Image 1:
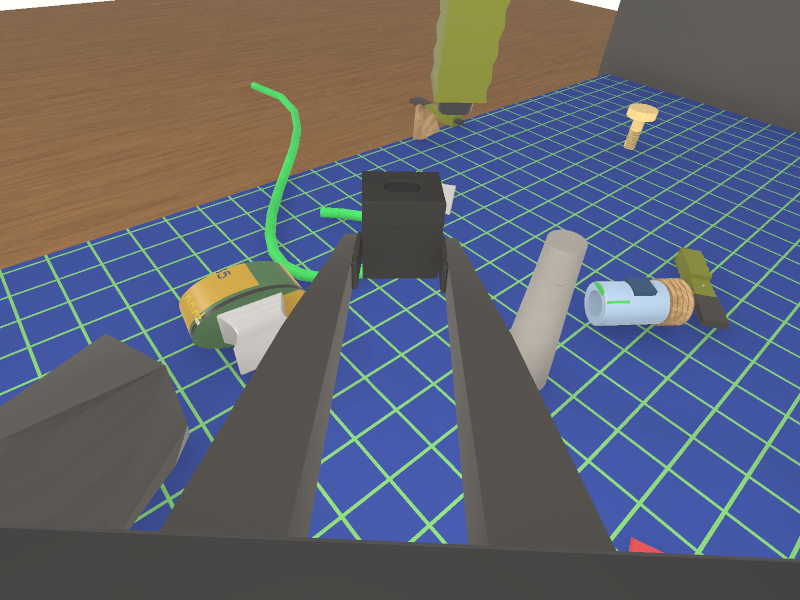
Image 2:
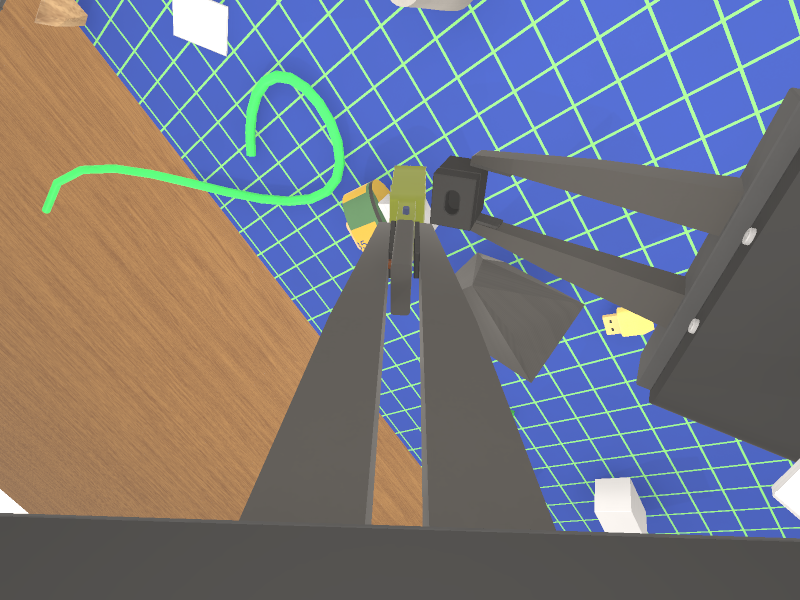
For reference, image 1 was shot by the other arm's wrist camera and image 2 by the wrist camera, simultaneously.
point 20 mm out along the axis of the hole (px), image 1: (407, 103)
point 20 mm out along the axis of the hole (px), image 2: (435, 224)
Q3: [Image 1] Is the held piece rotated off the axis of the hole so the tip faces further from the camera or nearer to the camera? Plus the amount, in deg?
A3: further, 18°
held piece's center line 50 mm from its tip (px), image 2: (404, 249)
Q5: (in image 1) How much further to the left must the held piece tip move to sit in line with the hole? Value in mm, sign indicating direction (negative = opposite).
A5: 11
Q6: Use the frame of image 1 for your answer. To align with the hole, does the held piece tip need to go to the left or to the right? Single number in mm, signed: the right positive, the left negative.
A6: -11
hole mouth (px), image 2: (451, 203)
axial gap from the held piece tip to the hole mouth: 15 mm
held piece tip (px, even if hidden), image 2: (410, 177)
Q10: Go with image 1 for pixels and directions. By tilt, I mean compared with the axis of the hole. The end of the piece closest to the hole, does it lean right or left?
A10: It leans left.
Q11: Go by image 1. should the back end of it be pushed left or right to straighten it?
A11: left
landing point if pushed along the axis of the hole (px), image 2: (424, 164)
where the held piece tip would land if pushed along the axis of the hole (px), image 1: (447, 165)
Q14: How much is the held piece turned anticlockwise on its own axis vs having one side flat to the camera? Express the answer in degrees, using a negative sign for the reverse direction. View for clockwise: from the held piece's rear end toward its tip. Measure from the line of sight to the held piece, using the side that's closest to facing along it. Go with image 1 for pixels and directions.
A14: 13
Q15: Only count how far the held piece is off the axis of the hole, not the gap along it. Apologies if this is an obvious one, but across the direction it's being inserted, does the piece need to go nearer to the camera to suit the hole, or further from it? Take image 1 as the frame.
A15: nearer
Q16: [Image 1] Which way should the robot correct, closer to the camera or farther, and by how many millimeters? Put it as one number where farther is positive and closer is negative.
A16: -13 mm
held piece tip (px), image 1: (454, 109)
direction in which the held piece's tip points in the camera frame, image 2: [0.05, -0.57, 0.82]
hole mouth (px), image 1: (402, 185)
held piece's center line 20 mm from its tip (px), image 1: (468, 28)
